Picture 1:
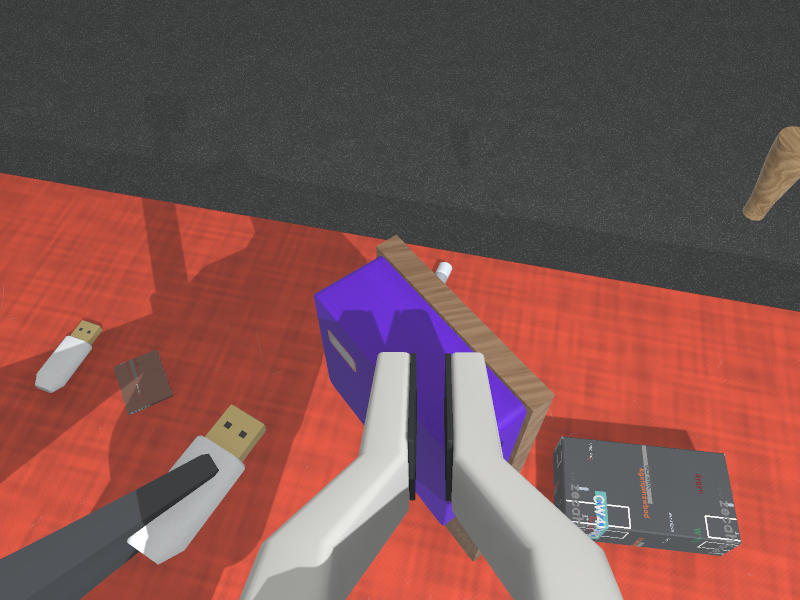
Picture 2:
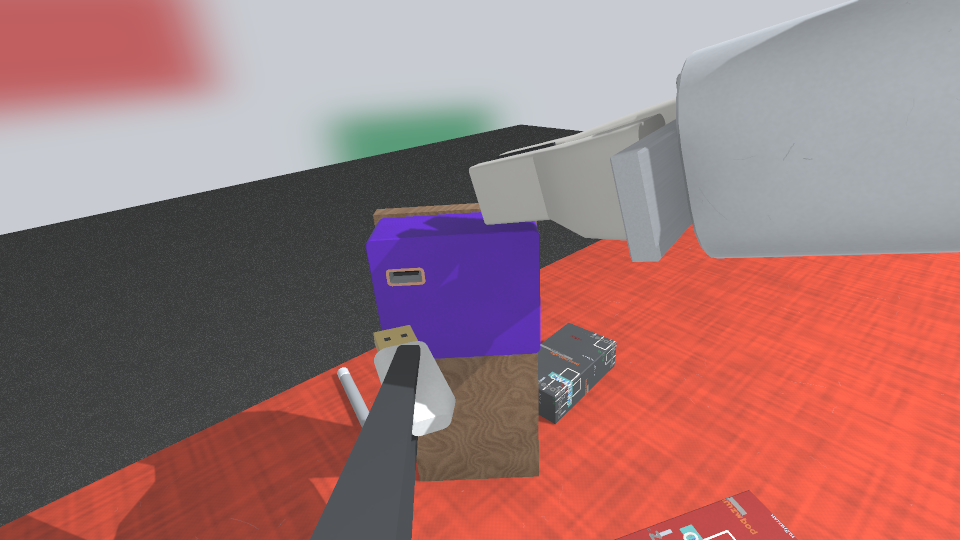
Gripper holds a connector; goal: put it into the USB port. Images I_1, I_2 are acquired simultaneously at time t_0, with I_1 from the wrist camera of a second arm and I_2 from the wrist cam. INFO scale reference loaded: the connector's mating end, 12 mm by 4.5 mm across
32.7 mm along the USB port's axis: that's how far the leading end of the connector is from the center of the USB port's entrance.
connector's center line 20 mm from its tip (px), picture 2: (407, 369)
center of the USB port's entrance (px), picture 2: (405, 277)
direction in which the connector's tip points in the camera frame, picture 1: [0.51, -0.71, 0.49]
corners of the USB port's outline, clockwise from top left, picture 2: (388, 272), (421, 270), (422, 281), (390, 283)
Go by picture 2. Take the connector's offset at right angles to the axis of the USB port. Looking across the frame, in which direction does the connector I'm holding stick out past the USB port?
To the right.
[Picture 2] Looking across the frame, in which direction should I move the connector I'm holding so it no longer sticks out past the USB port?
To the left.
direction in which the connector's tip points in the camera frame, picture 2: [-0.38, -0.39, 0.84]
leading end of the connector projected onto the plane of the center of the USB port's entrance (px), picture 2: (406, 286)
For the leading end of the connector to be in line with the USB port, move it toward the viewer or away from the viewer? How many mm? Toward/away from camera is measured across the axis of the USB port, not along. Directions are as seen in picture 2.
3.8 mm toward
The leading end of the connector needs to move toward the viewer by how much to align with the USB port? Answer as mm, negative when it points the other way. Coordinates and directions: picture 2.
+3.8
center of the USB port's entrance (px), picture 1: (342, 350)
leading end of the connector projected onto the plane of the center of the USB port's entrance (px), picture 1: (342, 357)
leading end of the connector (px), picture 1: (249, 416)
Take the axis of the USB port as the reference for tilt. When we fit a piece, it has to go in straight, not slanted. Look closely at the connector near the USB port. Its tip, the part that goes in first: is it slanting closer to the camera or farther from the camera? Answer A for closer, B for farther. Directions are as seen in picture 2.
B
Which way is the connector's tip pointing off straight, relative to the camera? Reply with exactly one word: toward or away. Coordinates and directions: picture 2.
away
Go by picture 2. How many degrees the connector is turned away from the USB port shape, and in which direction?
4° clockwise
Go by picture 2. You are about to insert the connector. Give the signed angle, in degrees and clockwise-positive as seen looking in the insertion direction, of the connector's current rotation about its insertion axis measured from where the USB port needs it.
+4°
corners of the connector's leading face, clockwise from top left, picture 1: (231, 403), (264, 424), (266, 429), (233, 409)
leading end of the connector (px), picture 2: (392, 334)
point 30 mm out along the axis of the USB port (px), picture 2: (392, 319)
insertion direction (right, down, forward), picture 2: [0.00, -0.44, 0.90]
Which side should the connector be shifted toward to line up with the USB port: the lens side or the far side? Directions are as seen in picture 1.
the lens side
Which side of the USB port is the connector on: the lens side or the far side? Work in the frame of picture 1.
the far side
